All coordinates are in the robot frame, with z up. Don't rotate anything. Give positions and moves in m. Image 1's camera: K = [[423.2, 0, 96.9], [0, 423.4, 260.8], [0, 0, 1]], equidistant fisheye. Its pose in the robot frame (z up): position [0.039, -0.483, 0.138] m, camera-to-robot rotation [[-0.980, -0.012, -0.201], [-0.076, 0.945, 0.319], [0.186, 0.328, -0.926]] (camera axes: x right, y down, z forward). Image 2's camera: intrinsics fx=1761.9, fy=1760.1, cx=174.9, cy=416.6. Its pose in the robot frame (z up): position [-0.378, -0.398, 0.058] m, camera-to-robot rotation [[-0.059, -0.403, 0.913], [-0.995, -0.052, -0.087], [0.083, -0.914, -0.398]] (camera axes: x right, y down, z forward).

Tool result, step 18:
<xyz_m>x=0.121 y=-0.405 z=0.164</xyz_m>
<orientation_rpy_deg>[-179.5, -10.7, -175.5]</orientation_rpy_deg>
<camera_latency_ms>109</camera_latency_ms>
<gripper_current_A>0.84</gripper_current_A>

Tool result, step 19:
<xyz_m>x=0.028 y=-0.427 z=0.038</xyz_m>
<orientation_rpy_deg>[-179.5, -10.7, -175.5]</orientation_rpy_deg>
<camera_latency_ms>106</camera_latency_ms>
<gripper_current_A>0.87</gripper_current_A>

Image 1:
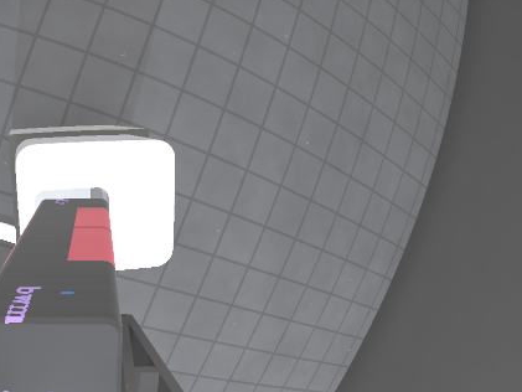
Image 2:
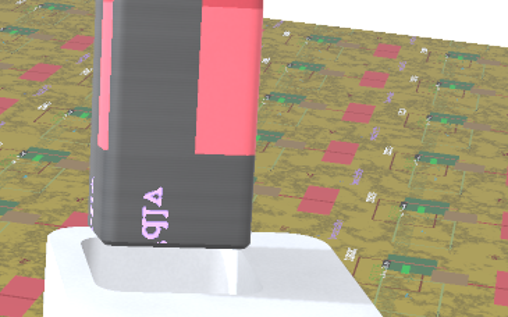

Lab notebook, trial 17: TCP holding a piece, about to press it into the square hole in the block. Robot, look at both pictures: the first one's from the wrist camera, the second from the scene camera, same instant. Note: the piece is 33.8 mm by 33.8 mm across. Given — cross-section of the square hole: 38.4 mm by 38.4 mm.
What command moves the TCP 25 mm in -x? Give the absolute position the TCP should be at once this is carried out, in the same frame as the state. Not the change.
x=0.003 y=-0.427 z=0.038
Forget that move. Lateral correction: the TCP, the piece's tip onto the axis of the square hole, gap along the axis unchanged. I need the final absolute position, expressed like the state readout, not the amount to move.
x=0.028 y=-0.428 z=0.038
